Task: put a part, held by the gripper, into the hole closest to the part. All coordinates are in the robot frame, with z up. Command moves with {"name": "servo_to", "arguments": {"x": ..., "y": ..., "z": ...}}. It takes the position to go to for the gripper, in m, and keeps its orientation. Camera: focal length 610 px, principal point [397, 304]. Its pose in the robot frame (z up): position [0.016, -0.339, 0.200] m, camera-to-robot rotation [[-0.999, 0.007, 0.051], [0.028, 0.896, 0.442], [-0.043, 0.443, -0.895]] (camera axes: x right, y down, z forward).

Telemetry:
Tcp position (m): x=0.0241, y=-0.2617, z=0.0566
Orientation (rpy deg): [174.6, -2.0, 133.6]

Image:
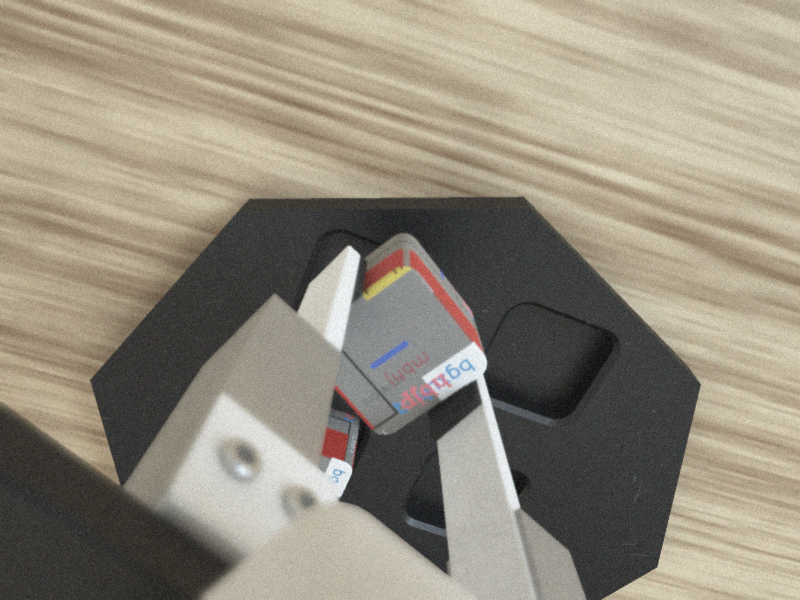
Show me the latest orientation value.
[174.6, -2.0, 133.6]
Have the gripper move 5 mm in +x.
{"name": "servo_to", "arguments": {"x": 0.0291, "y": -0.2617, "z": 0.0566}}
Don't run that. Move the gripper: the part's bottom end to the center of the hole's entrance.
{"name": "servo_to", "arguments": {"x": 0.0365, "y": -0.2502, "z": 0.0282}}
